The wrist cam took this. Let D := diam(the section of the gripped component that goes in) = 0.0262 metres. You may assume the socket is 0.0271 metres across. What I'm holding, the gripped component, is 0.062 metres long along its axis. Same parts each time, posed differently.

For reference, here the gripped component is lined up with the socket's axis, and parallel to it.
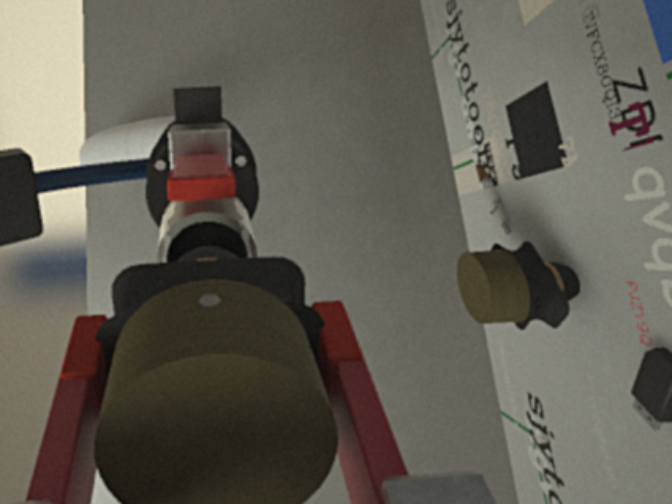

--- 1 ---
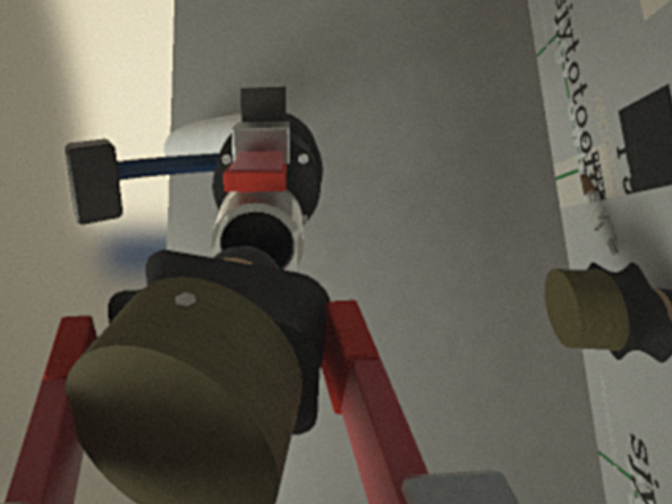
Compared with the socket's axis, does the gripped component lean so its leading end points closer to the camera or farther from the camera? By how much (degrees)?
Closer, 2.2 degrees

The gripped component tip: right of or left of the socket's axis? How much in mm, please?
Left, 0.8 mm

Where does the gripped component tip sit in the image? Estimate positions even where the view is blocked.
[250, 274]

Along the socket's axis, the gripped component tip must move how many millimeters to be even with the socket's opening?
25.5 mm

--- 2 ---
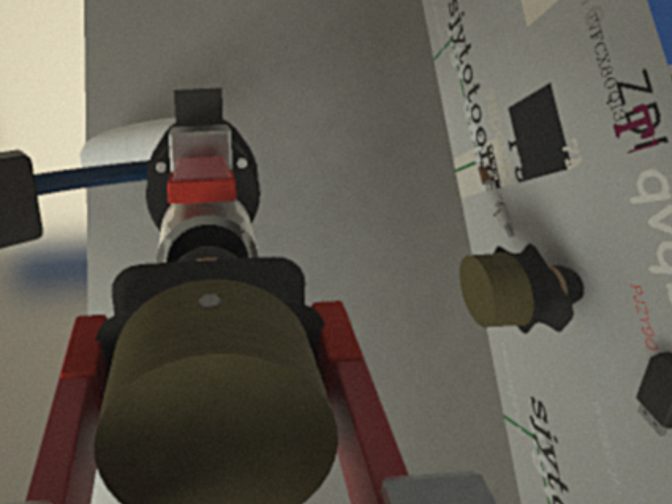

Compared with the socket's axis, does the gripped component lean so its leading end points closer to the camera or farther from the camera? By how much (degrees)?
Closer, 0.2 degrees

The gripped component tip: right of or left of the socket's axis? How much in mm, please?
Left, 0.1 mm

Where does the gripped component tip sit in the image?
[208, 273]

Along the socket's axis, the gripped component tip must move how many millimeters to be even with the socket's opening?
7.8 mm

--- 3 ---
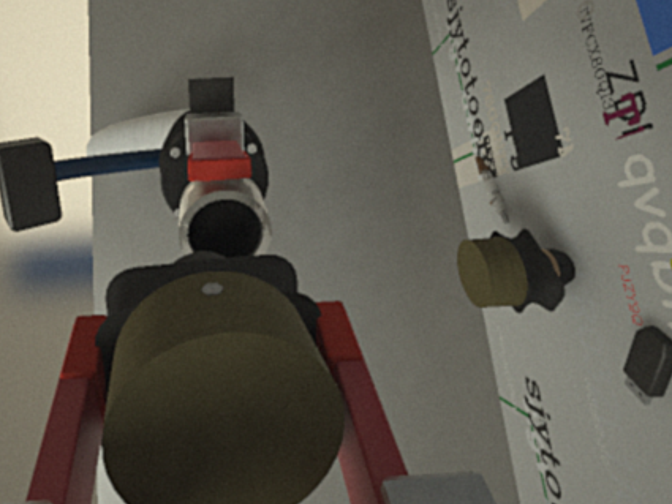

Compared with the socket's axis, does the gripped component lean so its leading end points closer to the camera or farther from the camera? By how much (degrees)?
Farther, 4.5 degrees

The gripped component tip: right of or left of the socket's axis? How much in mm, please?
Left, 10.3 mm

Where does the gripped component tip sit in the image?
[199, 280]

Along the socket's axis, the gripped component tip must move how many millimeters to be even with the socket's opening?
22.2 mm
